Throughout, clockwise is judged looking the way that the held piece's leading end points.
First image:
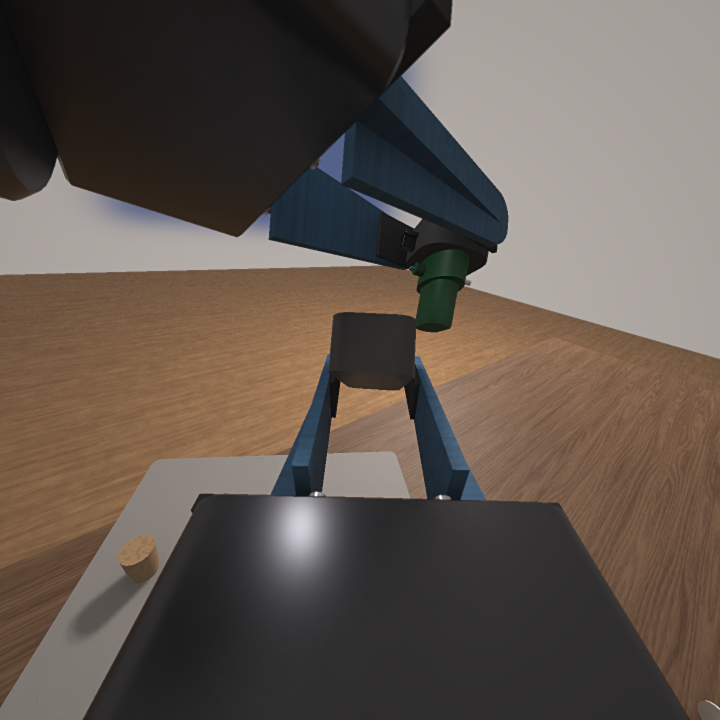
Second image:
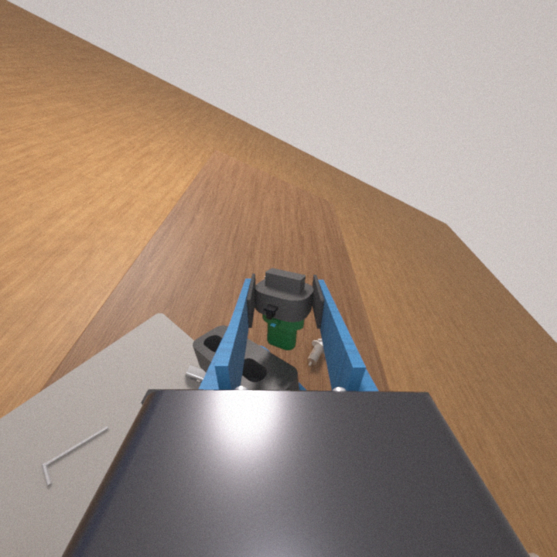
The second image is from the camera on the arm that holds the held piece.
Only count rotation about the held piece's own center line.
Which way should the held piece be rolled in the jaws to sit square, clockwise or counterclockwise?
counterclockwise
